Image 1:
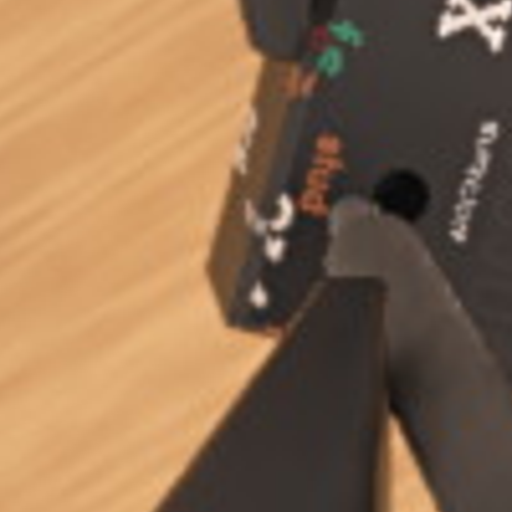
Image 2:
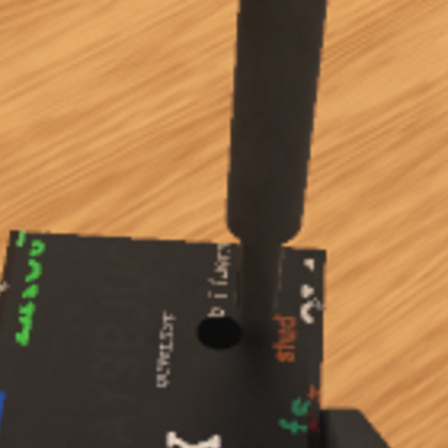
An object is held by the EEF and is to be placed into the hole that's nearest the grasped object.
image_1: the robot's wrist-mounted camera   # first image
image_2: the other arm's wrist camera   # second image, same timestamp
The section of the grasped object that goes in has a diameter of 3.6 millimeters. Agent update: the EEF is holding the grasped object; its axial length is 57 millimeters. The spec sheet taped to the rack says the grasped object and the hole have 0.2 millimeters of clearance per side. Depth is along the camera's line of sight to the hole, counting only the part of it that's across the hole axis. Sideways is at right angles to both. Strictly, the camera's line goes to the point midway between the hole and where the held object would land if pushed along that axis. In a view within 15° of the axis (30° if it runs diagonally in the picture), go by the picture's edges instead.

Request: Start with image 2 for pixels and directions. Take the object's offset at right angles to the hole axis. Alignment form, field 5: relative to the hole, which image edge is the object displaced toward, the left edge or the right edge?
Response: Right edge

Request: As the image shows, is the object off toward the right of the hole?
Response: Yes

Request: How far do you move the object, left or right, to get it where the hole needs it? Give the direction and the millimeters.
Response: 3 mm left

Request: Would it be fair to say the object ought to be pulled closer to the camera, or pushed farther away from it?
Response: pulled
